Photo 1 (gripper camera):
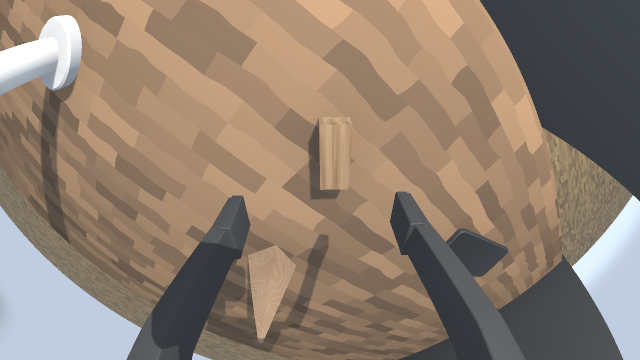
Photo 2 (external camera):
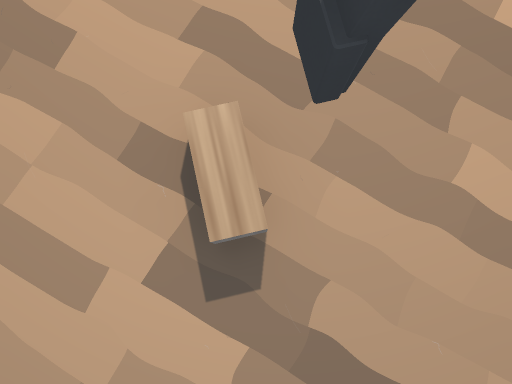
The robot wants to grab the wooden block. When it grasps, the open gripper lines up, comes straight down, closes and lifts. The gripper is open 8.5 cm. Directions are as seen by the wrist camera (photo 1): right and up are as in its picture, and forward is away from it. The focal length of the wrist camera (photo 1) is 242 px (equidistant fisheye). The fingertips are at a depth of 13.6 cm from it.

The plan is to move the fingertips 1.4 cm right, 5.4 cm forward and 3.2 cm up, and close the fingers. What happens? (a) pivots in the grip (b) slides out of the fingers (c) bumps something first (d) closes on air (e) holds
d

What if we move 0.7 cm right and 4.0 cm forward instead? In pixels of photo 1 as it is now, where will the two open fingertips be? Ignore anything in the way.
(272, 204) and (386, 201)

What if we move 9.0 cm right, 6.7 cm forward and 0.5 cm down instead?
(374, 206) and (458, 202)

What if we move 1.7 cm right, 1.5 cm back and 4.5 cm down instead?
(273, 295) and (423, 286)

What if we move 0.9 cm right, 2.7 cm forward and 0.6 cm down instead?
(270, 214) and (392, 211)
